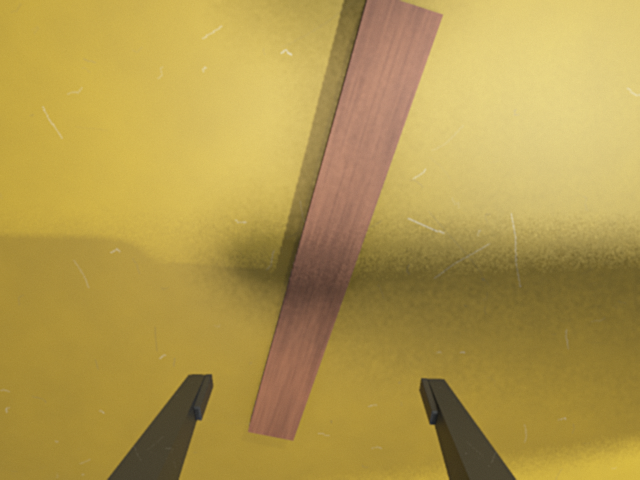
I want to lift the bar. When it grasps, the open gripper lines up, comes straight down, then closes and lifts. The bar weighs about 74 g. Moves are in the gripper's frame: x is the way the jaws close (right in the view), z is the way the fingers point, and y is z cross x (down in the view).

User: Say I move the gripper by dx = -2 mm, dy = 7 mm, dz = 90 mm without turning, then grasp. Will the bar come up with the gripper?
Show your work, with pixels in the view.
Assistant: Open fingertips: (250, 276) and (379, 278)
Their height above the table: 7 mm
Way in: clear.
The fingers overlap it by 6 mm from their tips.
Width at the pads: 35 mm
Once gripped, the pads press on it about 15° from head-on.
Weight: about 74 g
Center of mass: (321, 268), 6 mm horizontally from the middle of where it's gripped
The pads can hold that.
Answer: Yes.
